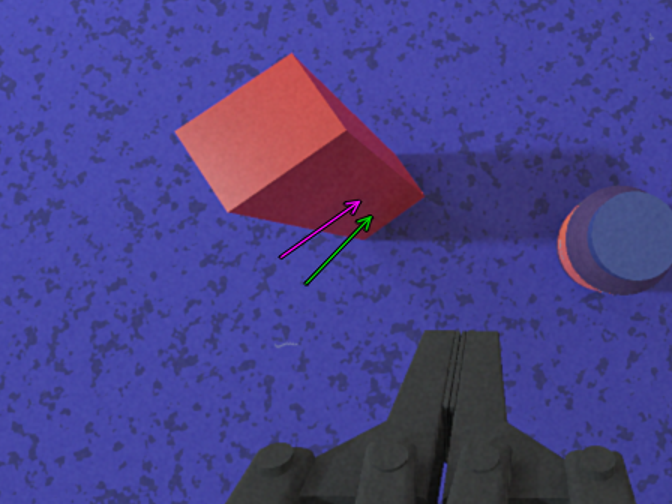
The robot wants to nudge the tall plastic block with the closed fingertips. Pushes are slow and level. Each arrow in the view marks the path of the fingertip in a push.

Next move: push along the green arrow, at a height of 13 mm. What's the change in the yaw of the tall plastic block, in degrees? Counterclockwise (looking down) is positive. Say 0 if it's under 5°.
26
